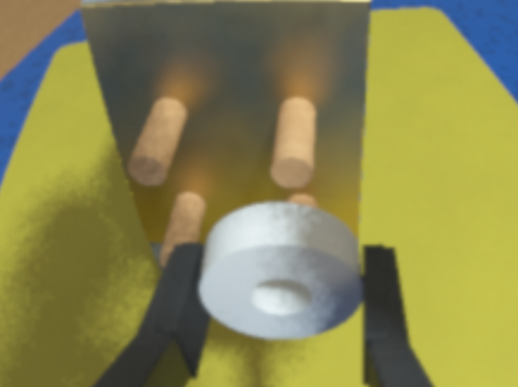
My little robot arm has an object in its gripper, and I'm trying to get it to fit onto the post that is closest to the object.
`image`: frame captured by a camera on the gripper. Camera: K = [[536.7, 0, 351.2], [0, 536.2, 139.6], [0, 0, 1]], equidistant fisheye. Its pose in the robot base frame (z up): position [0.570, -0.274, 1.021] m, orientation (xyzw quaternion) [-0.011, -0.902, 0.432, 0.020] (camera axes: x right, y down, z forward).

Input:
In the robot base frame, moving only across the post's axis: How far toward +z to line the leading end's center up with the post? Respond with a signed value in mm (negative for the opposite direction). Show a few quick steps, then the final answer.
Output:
Move to the right ≈ 0.8 mm, along [-0.99, 0.01, -0.11]
Move further from the camera ≈ 8.7 mm, along [0.11, 0.00, -0.99]
z: 0.8 × -0.11 + 8.7 × -0.99 = -8.7 mm
Answer: -8.7
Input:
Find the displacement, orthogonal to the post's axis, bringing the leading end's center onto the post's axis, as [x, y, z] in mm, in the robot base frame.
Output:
[0.2, 0.0, -8.7]
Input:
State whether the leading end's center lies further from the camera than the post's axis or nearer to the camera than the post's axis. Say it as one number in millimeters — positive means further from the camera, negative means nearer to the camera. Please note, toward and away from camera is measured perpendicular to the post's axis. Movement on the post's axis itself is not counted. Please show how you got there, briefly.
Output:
Leading end at (282,256), post at (291,172)
Gap along the axis ≈ 43.1 mm
Pushed straight on, it lands at (291,153)
Its miss has a component of 19.5 px nearer to the camera
Scale that way ≈ 2.25 px/mm
Offset = 19.5 / 2.25 = 8.7 mm
Answer: -8.7
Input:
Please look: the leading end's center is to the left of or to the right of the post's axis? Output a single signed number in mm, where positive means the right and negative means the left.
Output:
-0.8
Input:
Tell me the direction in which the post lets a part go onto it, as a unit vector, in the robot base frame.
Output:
[-0.01, -1.00, 0.00]
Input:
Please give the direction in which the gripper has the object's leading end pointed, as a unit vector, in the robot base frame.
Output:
[0.04, -1.00, -0.02]
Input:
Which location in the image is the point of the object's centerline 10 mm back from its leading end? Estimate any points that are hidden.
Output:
(281,285)
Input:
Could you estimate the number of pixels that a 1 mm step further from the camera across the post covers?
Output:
2.2
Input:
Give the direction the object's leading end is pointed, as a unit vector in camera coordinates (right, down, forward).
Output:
[-0.08, -0.61, 0.79]
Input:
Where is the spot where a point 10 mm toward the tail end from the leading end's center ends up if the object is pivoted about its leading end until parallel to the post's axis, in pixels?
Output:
(279,286)
